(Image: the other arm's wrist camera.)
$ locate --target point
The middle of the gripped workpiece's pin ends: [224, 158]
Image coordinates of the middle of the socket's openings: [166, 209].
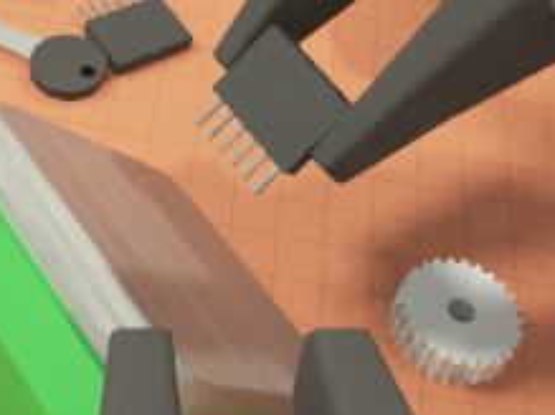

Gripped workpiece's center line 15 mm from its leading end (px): [280, 102]
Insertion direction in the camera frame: [-0.68, 0.71, 0.18]
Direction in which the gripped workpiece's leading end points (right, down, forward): [-0.64, 0.71, 0.28]
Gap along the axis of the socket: 15.9 mm
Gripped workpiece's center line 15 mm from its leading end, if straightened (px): [282, 101]
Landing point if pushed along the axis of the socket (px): [165, 216]
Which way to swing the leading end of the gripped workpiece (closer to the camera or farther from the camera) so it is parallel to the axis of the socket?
Closer
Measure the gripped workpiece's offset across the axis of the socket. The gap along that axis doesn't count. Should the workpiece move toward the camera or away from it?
away
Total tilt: 6 degrees
